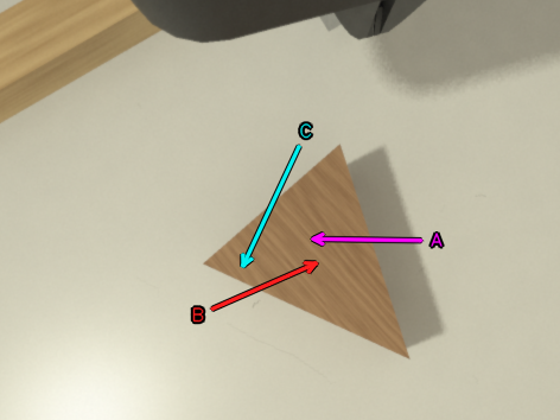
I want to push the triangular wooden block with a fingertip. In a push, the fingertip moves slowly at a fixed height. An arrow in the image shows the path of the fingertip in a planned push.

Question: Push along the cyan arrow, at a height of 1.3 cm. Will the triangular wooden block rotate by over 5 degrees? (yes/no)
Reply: yes
